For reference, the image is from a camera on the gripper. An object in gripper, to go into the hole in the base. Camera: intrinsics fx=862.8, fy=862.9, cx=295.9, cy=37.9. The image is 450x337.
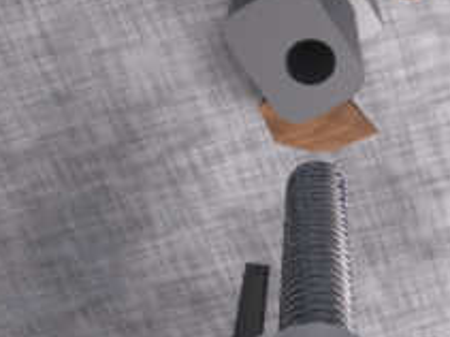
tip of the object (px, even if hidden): [316, 184]
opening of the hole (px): [310, 62]
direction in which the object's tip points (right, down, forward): [0.02, -0.40, 0.92]
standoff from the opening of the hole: 77.0 mm
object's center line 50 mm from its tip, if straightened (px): [320, 320]
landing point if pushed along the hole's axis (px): [312, 59]
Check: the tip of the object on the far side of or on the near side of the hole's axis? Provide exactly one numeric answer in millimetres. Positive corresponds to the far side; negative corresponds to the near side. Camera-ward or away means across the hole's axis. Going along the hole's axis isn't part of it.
-1.2
